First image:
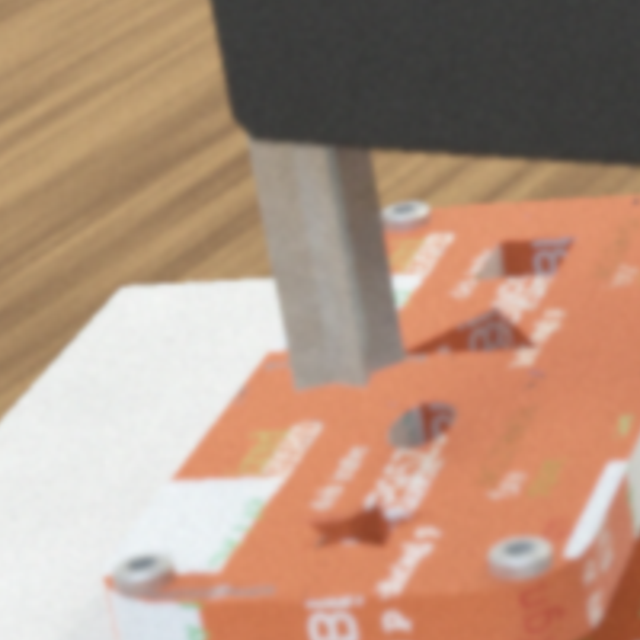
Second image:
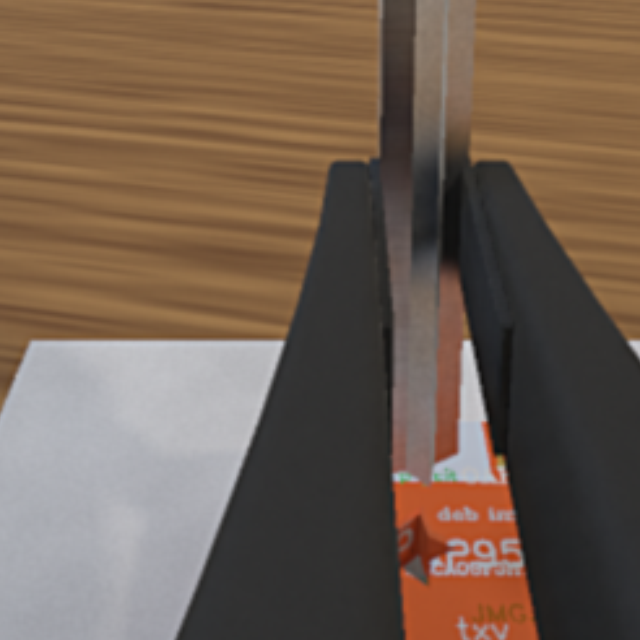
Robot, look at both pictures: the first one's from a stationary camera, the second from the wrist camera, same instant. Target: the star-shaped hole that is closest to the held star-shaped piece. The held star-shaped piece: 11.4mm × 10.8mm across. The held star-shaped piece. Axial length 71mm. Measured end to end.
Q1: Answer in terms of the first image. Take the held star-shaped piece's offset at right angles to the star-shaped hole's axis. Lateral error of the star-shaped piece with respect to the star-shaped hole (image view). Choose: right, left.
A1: Right

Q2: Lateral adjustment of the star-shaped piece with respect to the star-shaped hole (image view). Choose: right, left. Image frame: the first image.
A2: Left
